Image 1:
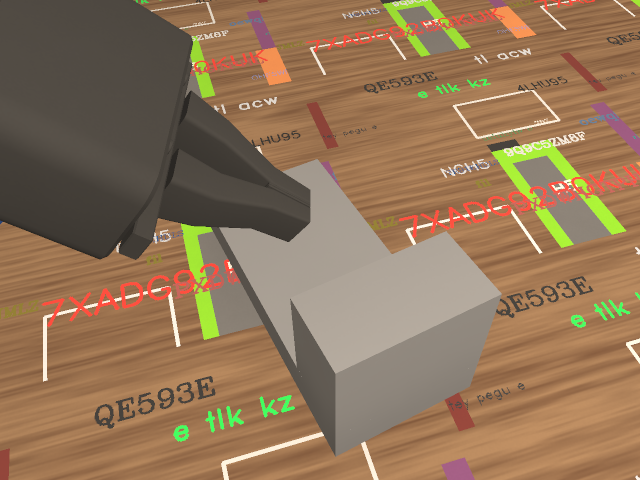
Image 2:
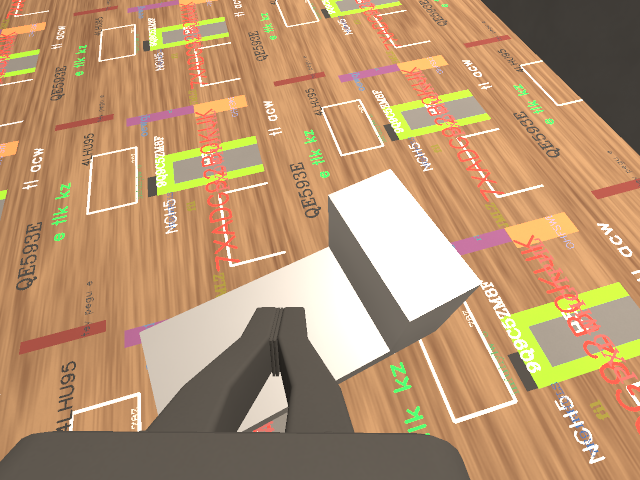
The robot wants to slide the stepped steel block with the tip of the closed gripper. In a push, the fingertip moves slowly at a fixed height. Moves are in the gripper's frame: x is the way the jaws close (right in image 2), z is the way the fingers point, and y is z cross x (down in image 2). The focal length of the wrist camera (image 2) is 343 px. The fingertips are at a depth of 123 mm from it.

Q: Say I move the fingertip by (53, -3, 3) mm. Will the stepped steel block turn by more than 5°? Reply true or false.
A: true
